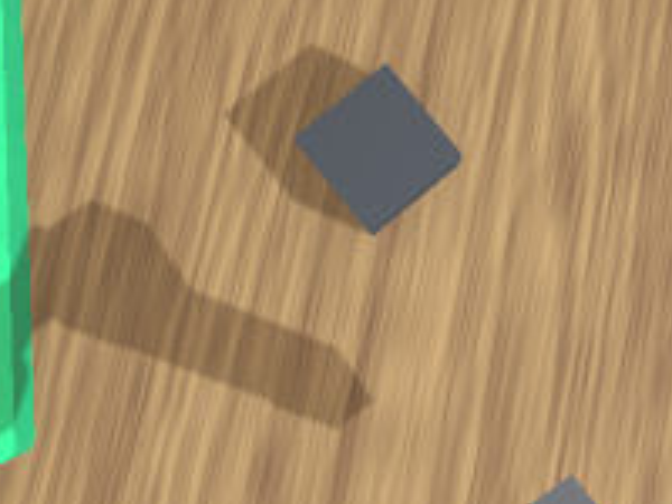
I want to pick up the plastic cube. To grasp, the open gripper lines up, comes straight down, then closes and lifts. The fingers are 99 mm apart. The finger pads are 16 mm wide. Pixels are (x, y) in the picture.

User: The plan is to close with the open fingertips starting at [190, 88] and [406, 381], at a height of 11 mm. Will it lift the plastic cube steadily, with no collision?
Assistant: No
